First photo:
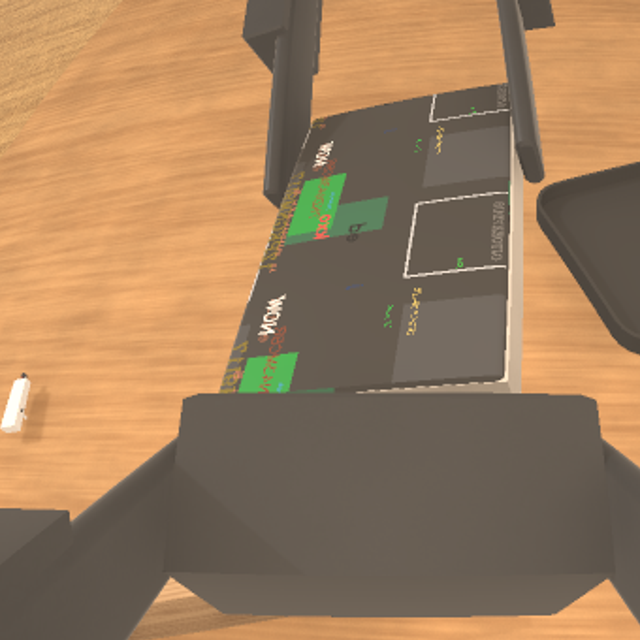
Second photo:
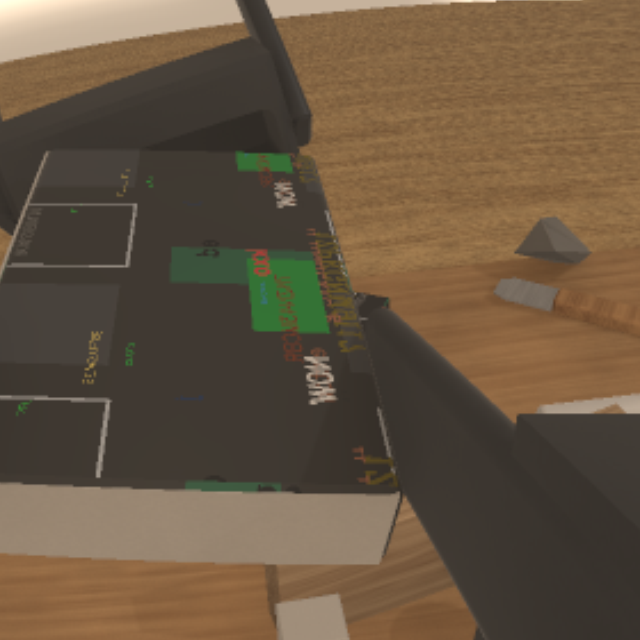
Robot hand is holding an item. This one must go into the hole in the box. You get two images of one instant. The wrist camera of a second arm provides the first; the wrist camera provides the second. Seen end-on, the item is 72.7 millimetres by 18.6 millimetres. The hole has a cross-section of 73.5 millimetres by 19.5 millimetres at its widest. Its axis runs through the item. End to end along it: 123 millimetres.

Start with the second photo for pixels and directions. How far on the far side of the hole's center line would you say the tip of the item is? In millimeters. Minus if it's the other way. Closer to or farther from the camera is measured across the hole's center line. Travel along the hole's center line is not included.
0
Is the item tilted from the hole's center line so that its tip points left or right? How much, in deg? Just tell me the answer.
Right, 6°
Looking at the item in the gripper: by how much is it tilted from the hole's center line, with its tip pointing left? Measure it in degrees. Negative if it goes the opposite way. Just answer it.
-6
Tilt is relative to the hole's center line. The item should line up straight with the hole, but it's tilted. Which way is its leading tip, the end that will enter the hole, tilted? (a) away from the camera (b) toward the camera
b
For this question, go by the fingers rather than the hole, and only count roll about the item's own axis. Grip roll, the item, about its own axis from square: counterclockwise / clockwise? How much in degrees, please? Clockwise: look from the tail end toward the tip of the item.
0°
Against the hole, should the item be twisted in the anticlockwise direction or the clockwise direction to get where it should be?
anticlockwise
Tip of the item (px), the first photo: (359, 413)
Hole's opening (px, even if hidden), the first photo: (386, 435)
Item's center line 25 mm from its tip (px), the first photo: (374, 330)
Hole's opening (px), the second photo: (156, 178)
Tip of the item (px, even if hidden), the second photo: (180, 180)
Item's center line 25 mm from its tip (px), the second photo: (178, 223)
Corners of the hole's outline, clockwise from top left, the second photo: (22, 190), (272, 106), (291, 170), (47, 250)
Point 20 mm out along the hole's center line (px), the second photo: (160, 200)
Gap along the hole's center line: 6 mm
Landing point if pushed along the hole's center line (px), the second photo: (178, 174)
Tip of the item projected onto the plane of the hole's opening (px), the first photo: (359, 437)
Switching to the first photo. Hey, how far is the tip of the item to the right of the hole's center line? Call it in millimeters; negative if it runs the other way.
-6
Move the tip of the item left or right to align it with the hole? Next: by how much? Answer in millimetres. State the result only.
Right, 6 mm
